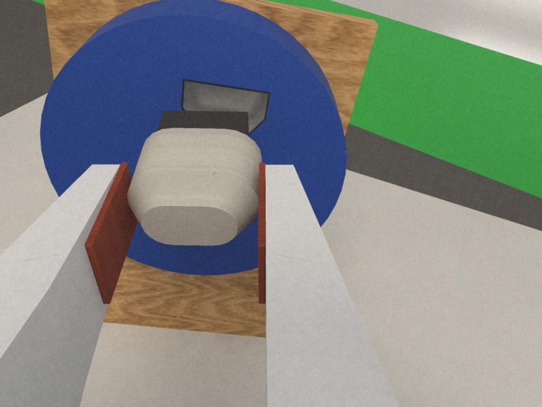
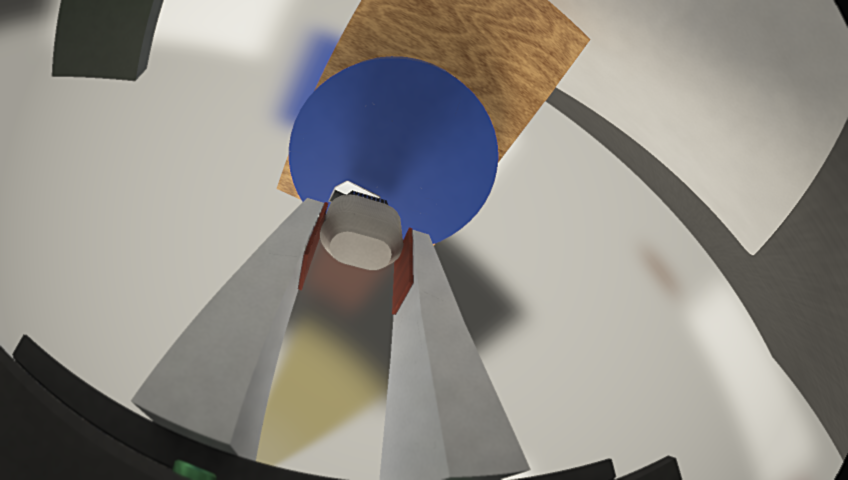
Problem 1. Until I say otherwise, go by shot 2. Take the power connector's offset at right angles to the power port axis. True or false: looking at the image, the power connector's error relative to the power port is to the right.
True
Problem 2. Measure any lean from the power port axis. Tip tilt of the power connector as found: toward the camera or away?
As found, the tip is tilted 8° away from the camera.
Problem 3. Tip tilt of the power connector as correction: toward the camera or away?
As correction, the tip should be tilted 8° toward the camera.
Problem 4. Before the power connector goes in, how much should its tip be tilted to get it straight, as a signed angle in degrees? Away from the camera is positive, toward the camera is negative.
-8°
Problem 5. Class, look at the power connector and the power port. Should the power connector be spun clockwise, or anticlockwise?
clockwise
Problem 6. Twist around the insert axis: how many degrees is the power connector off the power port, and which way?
9°, counterclockwise
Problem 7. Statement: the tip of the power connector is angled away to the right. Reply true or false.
false
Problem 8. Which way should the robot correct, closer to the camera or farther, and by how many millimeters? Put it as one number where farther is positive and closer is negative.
+1.9 mm
